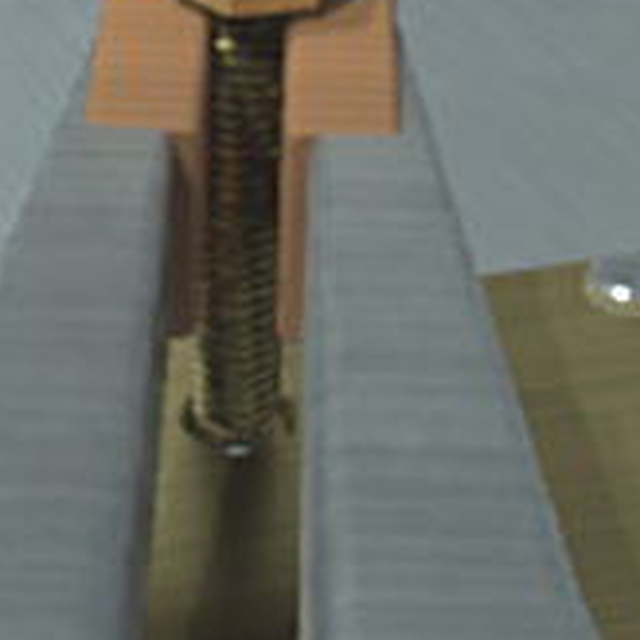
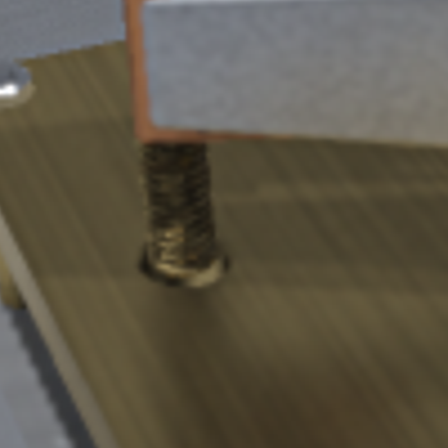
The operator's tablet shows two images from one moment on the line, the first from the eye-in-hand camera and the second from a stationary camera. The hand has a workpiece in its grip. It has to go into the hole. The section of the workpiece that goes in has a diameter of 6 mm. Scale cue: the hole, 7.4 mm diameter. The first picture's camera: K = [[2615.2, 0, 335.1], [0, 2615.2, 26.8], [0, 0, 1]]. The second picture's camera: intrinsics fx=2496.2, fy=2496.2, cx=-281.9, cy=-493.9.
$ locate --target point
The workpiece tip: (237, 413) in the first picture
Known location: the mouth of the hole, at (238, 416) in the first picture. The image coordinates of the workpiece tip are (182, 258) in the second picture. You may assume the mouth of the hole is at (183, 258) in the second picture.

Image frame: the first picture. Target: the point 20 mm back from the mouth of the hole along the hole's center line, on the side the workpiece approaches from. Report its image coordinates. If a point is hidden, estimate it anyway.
(247, 159)
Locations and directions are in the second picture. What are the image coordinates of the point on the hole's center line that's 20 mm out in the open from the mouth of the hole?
(165, 51)
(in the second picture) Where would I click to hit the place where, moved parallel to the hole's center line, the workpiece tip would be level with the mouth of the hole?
(182, 259)
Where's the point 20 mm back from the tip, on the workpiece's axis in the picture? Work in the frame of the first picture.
(245, 156)
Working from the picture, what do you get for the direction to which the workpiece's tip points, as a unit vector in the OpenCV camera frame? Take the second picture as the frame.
[0.13, 0.95, 0.29]
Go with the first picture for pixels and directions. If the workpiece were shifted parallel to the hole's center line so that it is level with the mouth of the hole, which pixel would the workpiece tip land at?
(237, 415)
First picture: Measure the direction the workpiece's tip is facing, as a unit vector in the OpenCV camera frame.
[-0.04, 0.89, 0.45]
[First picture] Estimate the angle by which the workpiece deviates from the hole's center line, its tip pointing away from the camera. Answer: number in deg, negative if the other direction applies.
0
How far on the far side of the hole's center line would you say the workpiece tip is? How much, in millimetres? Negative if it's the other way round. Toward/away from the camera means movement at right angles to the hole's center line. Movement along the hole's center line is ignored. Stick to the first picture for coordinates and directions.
0
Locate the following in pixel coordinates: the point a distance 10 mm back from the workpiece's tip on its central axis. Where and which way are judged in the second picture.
(173, 155)
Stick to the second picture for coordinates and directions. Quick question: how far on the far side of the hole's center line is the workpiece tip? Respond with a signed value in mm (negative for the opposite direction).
0
